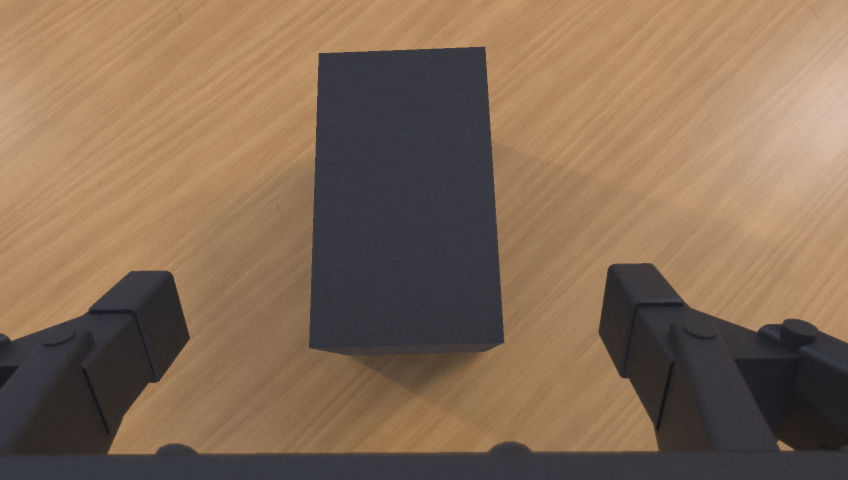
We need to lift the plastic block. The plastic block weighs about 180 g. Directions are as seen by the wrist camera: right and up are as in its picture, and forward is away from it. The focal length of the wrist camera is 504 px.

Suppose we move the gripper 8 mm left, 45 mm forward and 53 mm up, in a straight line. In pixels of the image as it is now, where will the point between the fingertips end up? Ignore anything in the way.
(371, 105)

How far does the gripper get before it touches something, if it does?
All the way
